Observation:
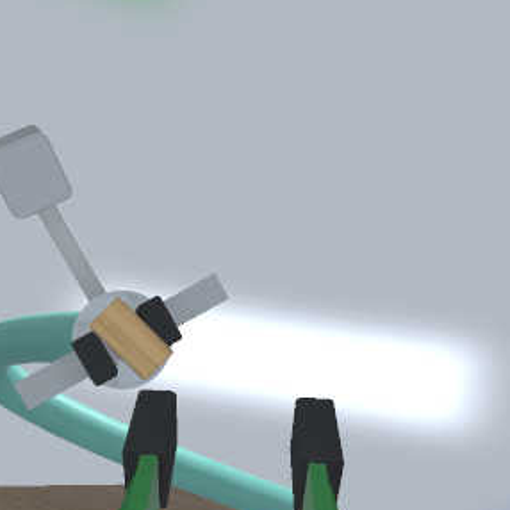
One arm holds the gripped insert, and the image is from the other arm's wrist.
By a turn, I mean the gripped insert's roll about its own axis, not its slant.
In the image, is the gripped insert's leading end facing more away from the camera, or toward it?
toward
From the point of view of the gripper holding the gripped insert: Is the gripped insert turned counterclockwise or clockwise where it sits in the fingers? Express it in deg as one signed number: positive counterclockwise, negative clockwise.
-16
